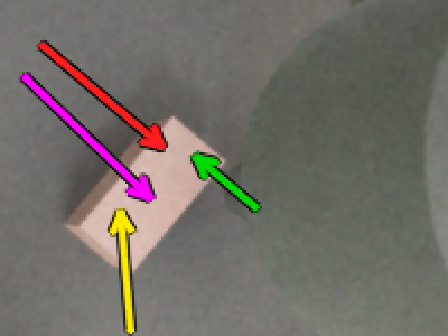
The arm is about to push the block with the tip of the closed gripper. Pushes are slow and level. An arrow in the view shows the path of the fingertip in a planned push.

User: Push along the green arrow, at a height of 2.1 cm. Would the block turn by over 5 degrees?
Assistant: Yes.
